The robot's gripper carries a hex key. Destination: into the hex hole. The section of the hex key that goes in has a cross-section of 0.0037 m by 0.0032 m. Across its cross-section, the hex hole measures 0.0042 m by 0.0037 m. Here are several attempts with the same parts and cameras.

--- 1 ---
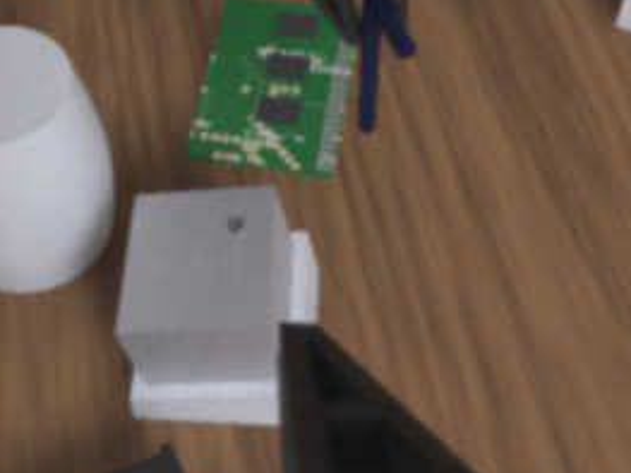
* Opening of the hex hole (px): (234, 223)

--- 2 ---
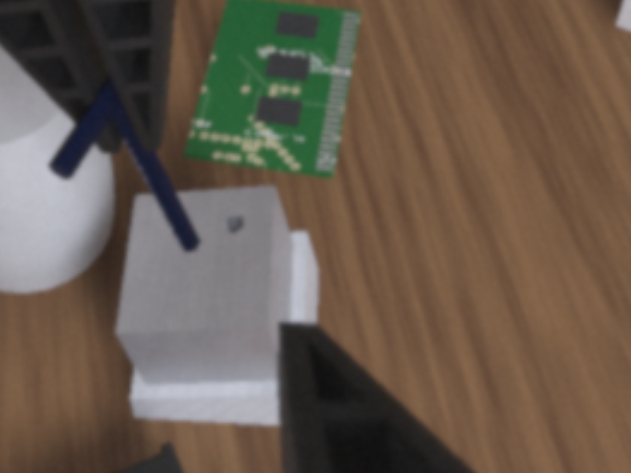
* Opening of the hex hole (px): (234, 223)

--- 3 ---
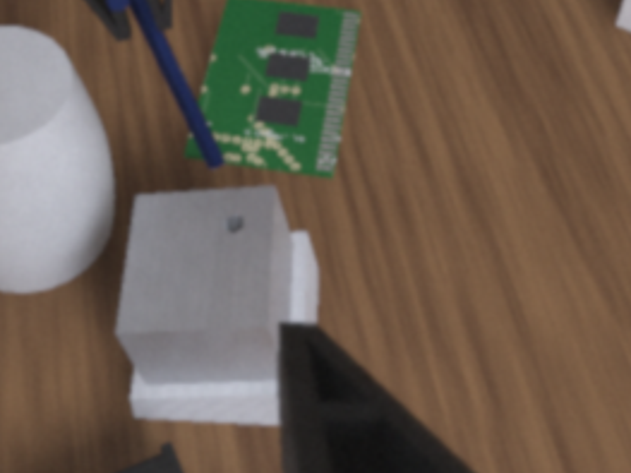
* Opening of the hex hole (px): (234, 223)

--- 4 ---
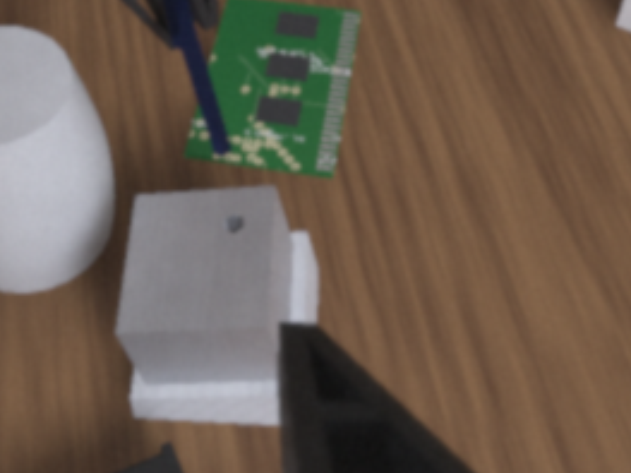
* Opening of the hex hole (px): (234, 223)

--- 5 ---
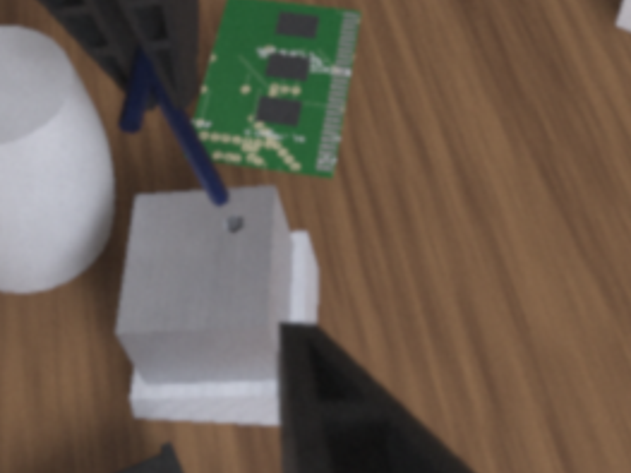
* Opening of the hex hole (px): (234, 223)

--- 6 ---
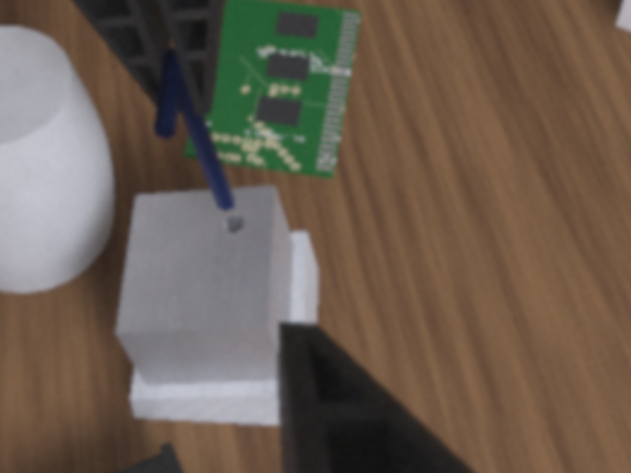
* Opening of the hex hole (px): (234, 223)

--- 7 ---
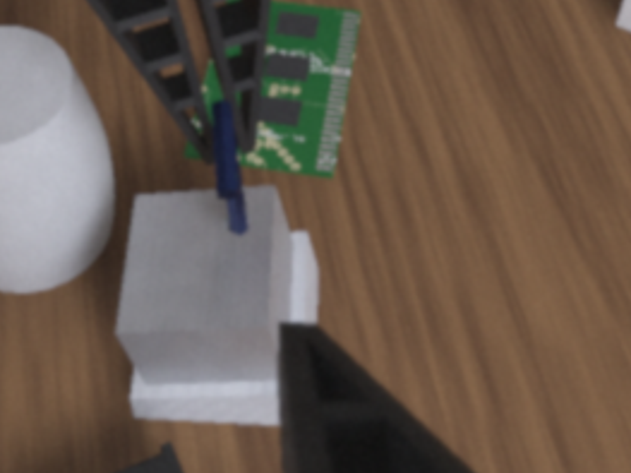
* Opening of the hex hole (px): (234, 223)

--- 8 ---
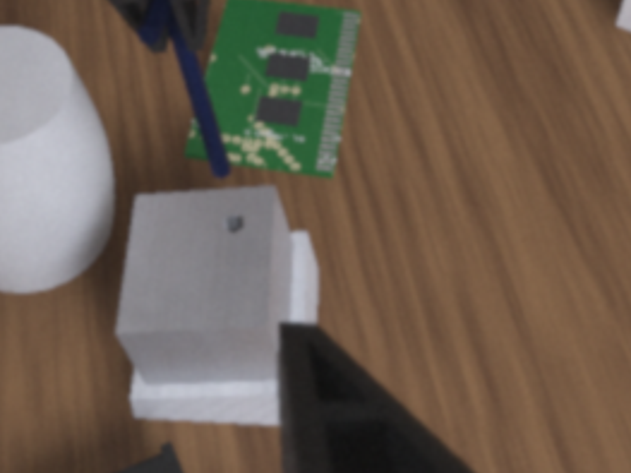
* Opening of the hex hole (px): (234, 223)
